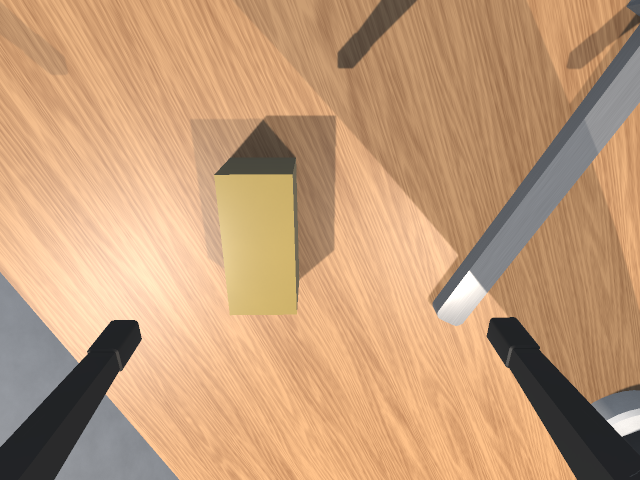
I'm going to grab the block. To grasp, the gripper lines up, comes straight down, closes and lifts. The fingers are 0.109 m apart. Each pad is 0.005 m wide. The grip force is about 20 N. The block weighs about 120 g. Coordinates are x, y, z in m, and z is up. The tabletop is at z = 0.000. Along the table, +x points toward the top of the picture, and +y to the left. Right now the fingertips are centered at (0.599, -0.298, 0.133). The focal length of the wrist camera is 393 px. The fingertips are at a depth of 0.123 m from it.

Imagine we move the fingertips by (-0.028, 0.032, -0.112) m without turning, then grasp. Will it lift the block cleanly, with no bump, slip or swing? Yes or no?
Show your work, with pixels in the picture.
Open fingertips: (171, 254) and (352, 253)
Their height above the table: 0.020 m
Way in: clear.
The fingers overlap it by 0.021 m from their tips.
Width at the pads: 0.038 m
Once gripped, the pads press on it head-on.
Weight: about 120 g
Center of mass: (263, 235), 0.012 m horizontally from the middle of where it's gripped
The pads can hold that.
Answer: Yes

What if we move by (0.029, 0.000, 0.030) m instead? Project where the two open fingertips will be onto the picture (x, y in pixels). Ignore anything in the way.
(59, 302) and (566, 299)

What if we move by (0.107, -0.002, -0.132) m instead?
(211, 0) and (423, 1)

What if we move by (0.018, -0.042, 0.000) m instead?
(271, 277) and (636, 275)
